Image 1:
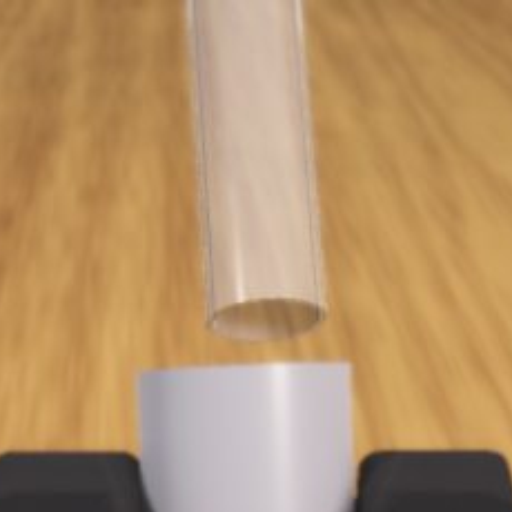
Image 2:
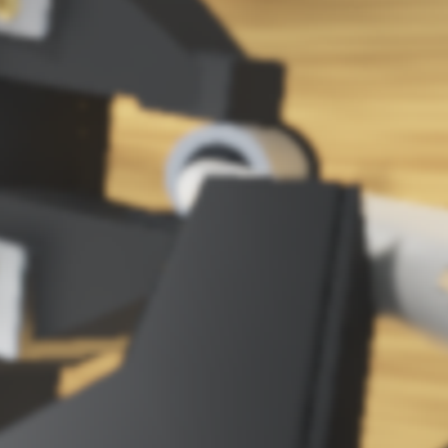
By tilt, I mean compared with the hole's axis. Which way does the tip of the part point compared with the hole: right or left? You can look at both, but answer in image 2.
Left
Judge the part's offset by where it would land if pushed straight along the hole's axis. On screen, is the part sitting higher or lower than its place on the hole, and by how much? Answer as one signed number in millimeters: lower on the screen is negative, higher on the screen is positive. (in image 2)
-1.7 mm
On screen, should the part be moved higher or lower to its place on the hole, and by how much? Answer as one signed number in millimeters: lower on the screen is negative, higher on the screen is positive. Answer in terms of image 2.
+1.7 mm
